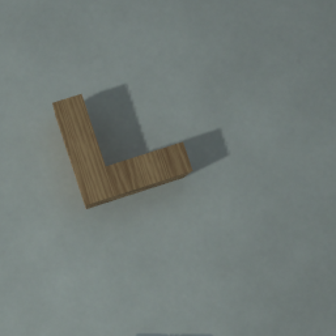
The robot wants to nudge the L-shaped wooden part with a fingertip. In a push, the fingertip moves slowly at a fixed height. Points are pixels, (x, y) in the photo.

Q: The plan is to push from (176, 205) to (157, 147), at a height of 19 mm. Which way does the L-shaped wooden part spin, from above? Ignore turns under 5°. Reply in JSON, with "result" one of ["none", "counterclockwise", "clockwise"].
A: {"result": "counterclockwise"}
